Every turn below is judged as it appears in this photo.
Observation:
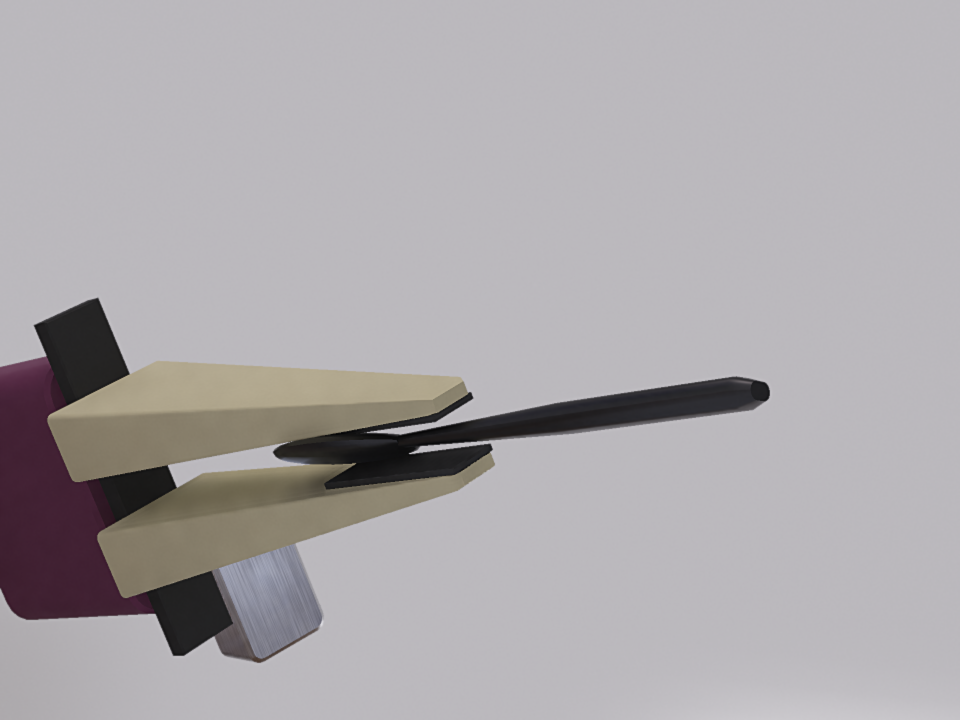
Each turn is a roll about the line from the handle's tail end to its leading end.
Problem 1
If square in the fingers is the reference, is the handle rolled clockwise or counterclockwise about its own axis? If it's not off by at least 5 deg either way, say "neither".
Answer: clockwise
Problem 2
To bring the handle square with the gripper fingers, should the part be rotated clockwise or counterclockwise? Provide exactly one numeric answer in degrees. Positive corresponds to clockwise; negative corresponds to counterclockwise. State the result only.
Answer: -28
